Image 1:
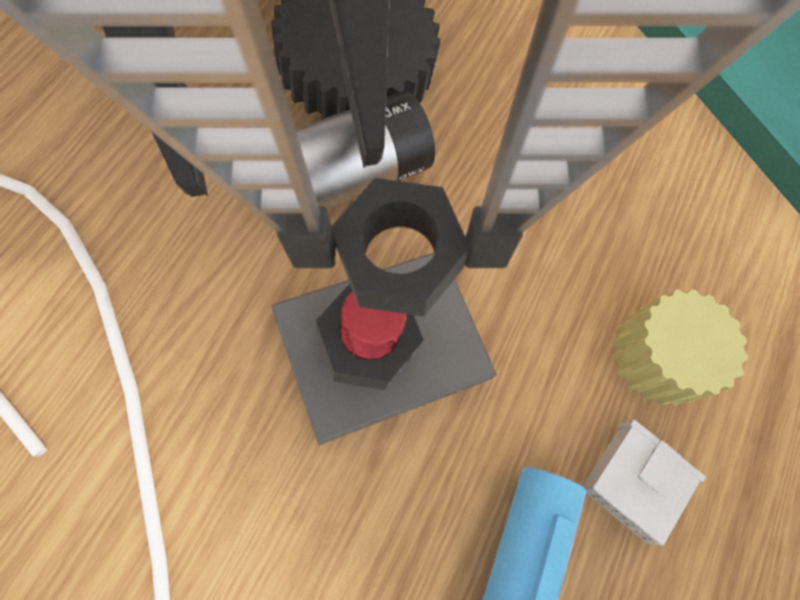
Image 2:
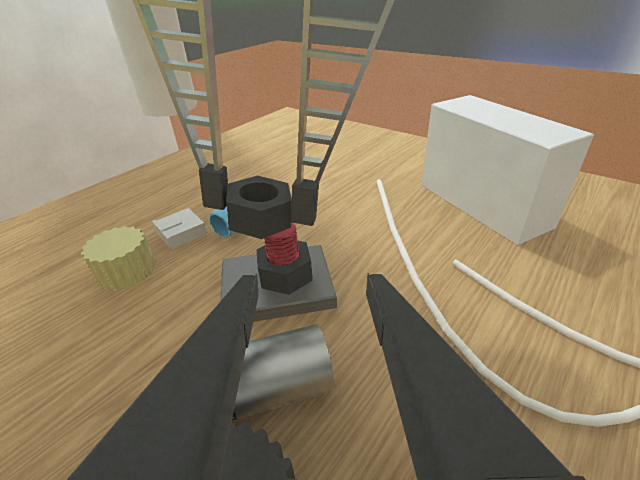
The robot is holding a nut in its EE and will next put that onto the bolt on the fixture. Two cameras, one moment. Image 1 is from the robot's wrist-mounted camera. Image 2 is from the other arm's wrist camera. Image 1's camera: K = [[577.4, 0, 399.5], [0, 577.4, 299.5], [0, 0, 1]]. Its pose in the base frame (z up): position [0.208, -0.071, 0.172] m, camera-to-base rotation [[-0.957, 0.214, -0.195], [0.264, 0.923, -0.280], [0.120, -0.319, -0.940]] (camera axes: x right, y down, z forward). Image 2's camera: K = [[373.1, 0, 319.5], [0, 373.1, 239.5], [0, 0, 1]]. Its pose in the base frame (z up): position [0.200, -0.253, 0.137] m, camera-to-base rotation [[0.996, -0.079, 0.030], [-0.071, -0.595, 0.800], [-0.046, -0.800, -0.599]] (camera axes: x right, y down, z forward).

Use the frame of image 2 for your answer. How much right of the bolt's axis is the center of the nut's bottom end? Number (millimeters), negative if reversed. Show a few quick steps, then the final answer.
Leading end at [259, 219], bolt at [279, 228]
Gap along the axis ≈ 10.9 mm
Pushed straight on, it lands at [263, 239]
Its miss has a component of 18.0 px left
Scale that way ≈ 2.2 px/mm
Offset = 18.0 / 2.2 = 8.2 mm
=> -8.2
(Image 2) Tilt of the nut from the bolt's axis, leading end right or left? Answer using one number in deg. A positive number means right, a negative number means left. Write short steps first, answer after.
Leading end at [259, 219]
10 mm back along its center line: [259, 199]
If it were straight, that would be at [256, 199]
The difference has a component of 3.0 px right
At about 2.43 px/mm, that's 3.0 / 2.43 = 1.2 mm
Its back end leans asin(1.2 / 10) = 7° that way, so its leading end points left
=> -7
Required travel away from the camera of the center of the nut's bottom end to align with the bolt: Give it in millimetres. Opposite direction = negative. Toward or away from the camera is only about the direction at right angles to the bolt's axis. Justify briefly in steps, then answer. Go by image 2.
Image 2: leading end at [259, 219], bolt at [279, 228]
Image 1: leading end at [400, 259], bolt at [374, 312]
Let g be the gap along the axis, d the offset away from image 2's camera, and s the offset to the right in image 2
s ≈ -8.2 mm
In image 2 it looks 4.8 mm out along the axis: 0.82 g + 0.56 d + 0.02 s = 4.8
In image 1 it looks 13.4 mm out along the axis: 0.31 g - 0.77 d - 0.55 s = 13.4
Solving: g = 10.9 mm, d = -7.1 mm
=> +7.1
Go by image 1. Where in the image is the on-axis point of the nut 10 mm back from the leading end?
[400, 243]
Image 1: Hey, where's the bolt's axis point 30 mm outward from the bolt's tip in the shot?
[386, 266]
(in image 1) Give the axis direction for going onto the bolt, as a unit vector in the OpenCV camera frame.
[-0.12, 0.32, 0.94]
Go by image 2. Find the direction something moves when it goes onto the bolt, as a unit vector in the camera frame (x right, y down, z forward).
[0.05, 0.80, 0.60]
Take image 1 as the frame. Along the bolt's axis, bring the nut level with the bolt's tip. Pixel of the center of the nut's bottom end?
[394, 276]
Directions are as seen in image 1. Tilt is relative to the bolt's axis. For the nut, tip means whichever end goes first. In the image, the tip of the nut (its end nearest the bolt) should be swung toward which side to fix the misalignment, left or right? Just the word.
left
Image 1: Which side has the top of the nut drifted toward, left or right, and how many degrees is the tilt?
Left, 6°
